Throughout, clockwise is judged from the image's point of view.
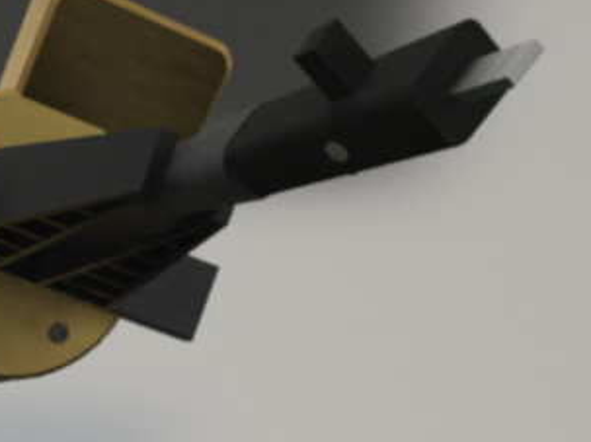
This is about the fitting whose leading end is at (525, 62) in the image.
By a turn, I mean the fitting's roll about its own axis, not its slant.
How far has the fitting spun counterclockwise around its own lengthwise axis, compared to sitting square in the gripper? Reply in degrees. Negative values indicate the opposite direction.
-20.4
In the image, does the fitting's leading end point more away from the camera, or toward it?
Toward
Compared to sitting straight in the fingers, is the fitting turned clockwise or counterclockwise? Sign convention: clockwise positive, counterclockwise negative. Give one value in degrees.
20.4
